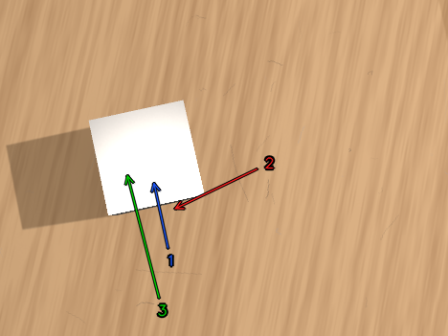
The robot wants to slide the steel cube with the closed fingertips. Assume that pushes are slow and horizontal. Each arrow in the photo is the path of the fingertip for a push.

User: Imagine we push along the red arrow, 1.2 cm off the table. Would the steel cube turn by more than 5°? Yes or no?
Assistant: Yes
